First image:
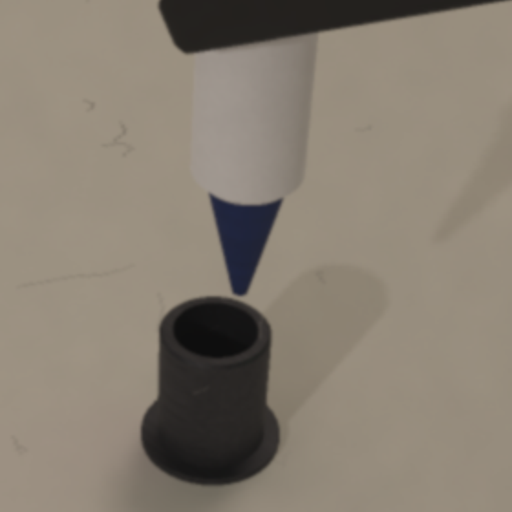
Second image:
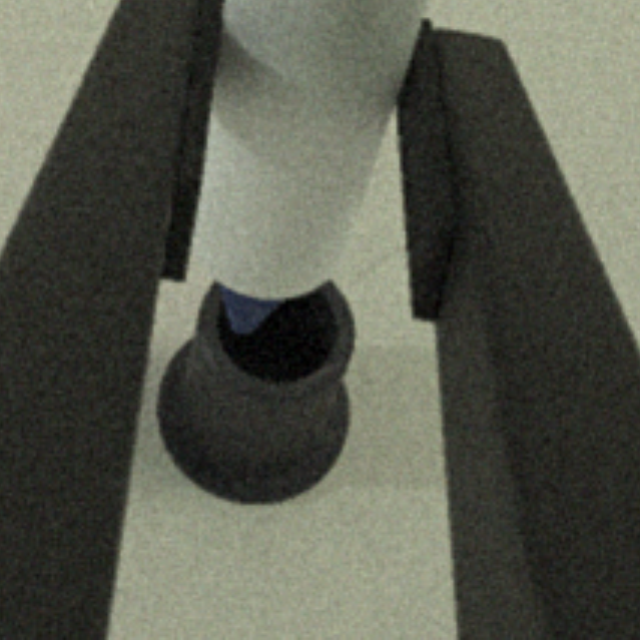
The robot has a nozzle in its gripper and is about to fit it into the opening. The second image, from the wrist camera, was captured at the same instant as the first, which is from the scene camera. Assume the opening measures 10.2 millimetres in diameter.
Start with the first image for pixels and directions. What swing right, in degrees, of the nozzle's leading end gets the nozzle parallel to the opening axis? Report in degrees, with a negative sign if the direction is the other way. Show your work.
Leading end at (239, 291)
20 mm back along its center line: (249, 138)
If it were straight, that would be at (249, 138)
The difference has a component of 0.5 px right
At about 9.71 px/mm, that's 0.5 / 9.71 = 0.1 mm
Its tail end leans asin(0.1 / 20) = 0° that way
Answer: 0

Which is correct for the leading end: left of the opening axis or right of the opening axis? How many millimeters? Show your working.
Leading end at (239, 291), opening at (215, 329)
Gap along the axis ≈ 11.1 mm
Pushed straight in, it lands at (235, 366)
Its miss has a component of 21.4 px right
Scale that way ≈ 8.54 px/mm
Offset = 21.4 / 8.54 = 2.5 mm
Answer: right, 2.5 mm

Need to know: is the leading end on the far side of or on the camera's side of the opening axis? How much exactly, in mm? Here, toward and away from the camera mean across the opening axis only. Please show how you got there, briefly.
The first image: leading end at (239, 291), opening at (215, 329)
The second image: leading end at (242, 323), opening at (277, 326)
Let g be the gap along the axis, d the offset away from the first image's camera, and s the offset to the right in the first image
s ≈ 2.5 mm
In the first image it looks 4.4 mm out along the axis: 0.77 g + 0.64 d - 0.01 s = 4.4
In the second image it looks -2.7 mm across the axis (right is positive): 0.71 d + 0.71 s = -2.7
Solving: g = 11.0 mm, d = -6.3 mm
Answer: camera's side, 6.3 mm
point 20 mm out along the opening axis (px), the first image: (222, 190)
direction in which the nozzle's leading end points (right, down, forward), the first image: [-0.05, 0.71, 0.70]
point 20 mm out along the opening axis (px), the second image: (310, 209)
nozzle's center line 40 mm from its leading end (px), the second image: (314, 41)
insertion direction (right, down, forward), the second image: [-0.14, 0.61, 0.78]
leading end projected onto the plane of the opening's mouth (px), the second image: (227, 383)

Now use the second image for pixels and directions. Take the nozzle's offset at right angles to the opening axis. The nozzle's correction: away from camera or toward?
Away from the camera.

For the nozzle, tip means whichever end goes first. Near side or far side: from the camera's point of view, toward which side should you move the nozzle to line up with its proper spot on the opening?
Far side
